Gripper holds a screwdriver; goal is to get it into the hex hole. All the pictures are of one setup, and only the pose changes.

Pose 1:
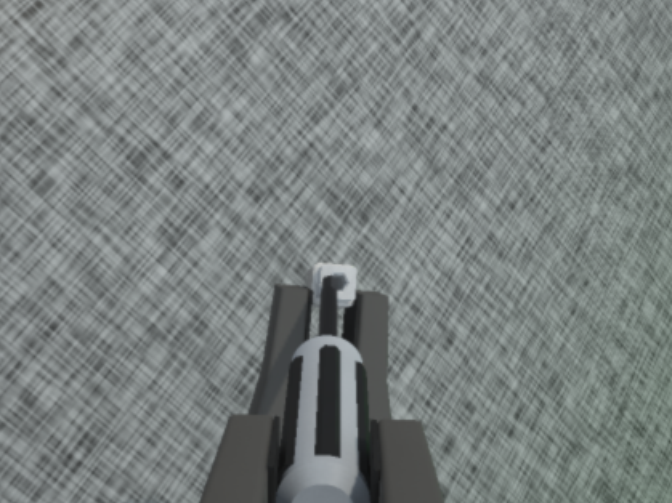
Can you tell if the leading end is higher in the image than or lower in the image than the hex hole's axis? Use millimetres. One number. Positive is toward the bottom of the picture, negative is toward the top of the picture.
0.2
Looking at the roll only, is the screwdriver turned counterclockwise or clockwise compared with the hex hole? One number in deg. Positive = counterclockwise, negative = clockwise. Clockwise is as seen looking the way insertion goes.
23

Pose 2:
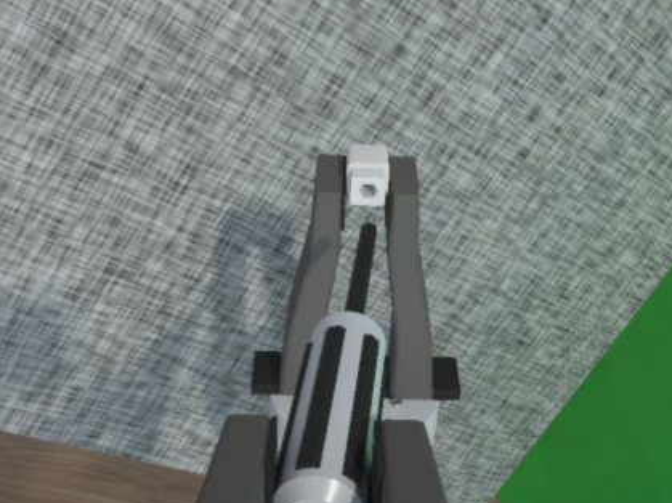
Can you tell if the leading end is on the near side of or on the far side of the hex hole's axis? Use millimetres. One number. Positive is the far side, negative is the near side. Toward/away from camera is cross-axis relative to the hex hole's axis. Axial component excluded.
-1.6
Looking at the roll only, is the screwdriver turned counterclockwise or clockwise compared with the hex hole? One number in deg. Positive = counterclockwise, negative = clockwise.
-20
